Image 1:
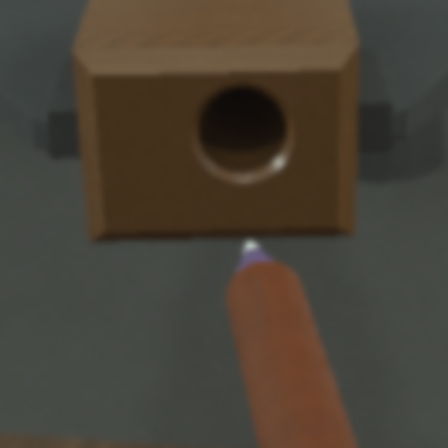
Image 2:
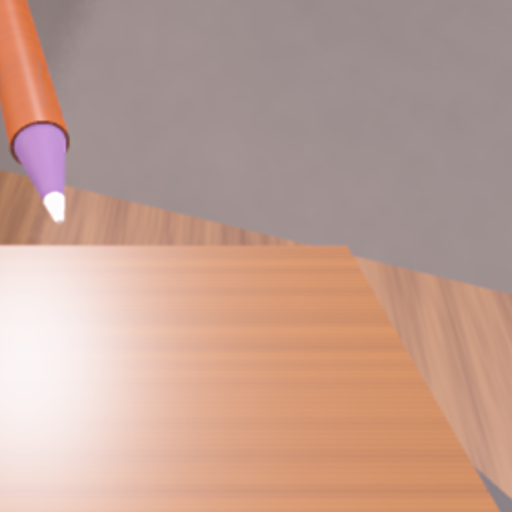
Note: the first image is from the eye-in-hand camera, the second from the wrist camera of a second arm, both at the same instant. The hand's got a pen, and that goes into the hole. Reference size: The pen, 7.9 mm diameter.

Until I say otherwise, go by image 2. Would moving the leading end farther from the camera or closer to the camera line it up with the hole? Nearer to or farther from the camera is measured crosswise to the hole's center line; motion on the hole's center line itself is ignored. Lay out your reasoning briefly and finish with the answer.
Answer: Image 2: leading end at (59, 221), hole at (87, 309)
Image 1: leading end at (250, 245), hole at (242, 134)
Let g be the gap along the axis, d the offset away from image 2's camera, and s the offset to the right in image 2
s ≈ -1.6 mm
In image 2 it looks 9.6 mm out along the axis: 0.77 g - 0.64 d - 0.01 s = 9.6
In image 1 it looks 12.2 mm out along the axis: 0.34 g + 0.93 d - 0.14 s = 12.2
Solving: g = 17.8 mm, d = 6.4 mm
Answer: Closer
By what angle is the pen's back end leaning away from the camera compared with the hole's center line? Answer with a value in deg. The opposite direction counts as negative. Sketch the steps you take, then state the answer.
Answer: Leading end at (59, 221)
50 mm back along its center line: (5, 8)
If it were straight, that would be at (33, 14)
The difference has a component of 10.3 px closer to the camera
At about 5.13 px/mm, that's 10.3 / 5.13 = 2.0 mm
Its back end leans asin(2.0 / 50) = 2° that way, so its leading end points farther from the camera
Answer: -2
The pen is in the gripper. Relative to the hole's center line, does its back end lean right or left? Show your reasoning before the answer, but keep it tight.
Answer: Leading end at (59, 221)
50 mm back along its center line: (5, 8)
If it were straight, that would be at (33, 14)
The difference has a component of 26.9 px left
At about 5.82 px/mm, that's 26.9 / 5.82 = 4.6 mm
Its back end leans asin(4.6 / 50) = 5° that way, so its leading end points right
Answer: Left
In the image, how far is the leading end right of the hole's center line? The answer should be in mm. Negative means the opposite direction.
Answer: -1.6
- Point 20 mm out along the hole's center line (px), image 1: (243, 197)
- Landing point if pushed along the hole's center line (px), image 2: (76, 358)
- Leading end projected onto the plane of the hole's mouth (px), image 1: (248, 185)
